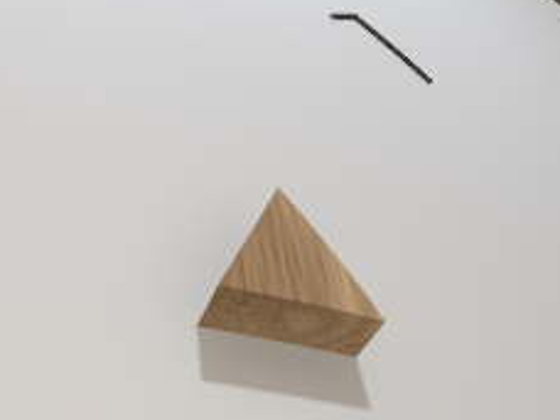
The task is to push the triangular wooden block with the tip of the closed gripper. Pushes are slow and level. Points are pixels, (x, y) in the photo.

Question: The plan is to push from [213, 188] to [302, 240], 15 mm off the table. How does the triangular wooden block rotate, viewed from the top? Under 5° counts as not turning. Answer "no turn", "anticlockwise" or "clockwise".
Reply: clockwise
